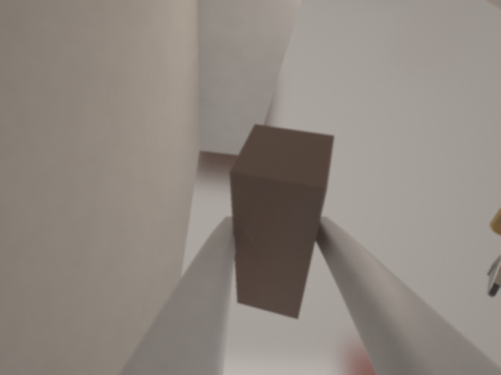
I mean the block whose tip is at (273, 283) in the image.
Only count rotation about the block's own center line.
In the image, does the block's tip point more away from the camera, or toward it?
Away
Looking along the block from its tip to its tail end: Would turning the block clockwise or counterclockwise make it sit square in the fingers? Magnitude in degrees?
Clockwise, 15.7°
